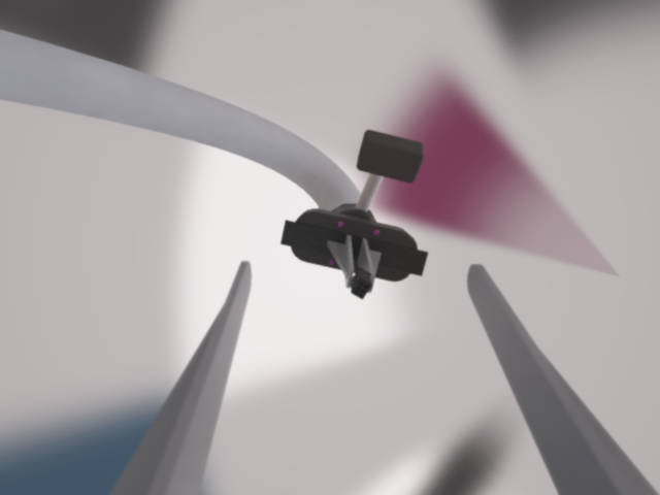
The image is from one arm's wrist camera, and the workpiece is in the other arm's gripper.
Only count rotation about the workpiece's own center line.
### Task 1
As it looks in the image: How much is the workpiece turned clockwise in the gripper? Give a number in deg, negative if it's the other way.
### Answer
+18

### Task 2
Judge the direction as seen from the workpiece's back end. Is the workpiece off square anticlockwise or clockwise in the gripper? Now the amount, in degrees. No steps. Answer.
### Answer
18 deg anticlockwise

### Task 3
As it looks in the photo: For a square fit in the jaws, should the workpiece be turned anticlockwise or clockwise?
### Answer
anticlockwise
